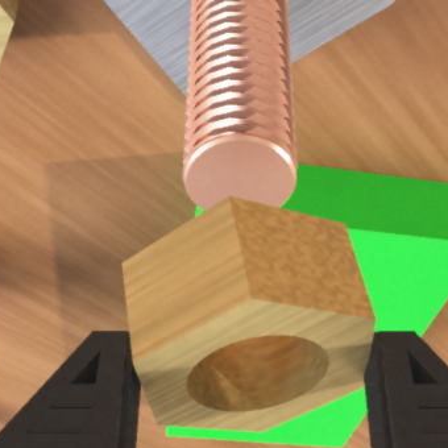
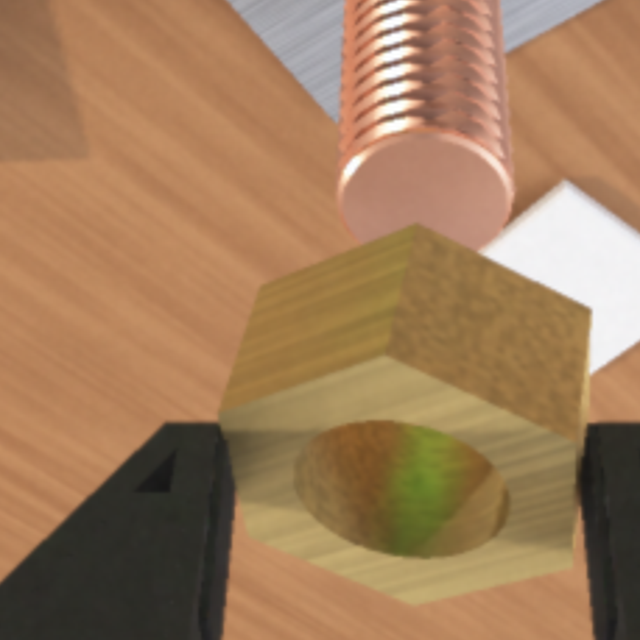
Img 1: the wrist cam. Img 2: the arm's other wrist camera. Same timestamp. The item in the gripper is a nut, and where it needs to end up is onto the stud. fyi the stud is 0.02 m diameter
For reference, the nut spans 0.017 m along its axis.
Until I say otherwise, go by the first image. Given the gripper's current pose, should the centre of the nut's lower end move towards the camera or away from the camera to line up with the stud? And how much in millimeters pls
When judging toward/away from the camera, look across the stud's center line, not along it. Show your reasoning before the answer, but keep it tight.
The first image: leading end at x=238, y=282, stud at x=239, y=183
The second image: leading end at x=429, y=361, stud at x=424, y=204
Let g be the gap along the axis, d the offset away from the first image's camera, and s the offset to the right in the first image
s ≈ -0.3 mm
In the first image it looks 14.5 mm out along the axis: 0.69 g + 0.72 d = 14.5
In the second image it looks 15.5 mm out along the axis: 0.65 g - 0.76 d - 0.01 s = 15.5
Solving: g = 22.3 mm, d = -1.3 mm
So: 1.3 mm away

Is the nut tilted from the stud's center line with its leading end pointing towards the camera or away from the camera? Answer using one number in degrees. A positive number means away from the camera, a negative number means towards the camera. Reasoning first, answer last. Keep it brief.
If it were straight, the nut would be seen about 52° from end-on
It's seen about 52° from end-on
Its back end leans 52 - 52 = 0°
So: 0
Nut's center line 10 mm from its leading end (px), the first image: x=249, y=335
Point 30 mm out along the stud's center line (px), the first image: x=240, y=329
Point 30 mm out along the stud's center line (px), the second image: x=427, y=410
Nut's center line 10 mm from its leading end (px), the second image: x=413, y=436
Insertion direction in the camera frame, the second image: [0.00, -0.76, 0.65]
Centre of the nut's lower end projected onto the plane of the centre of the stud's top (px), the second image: x=427, y=213
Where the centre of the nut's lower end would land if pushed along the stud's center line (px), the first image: x=238, y=177

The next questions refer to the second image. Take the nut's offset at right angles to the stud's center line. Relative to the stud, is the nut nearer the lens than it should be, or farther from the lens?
Farther

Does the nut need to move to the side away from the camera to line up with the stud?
No
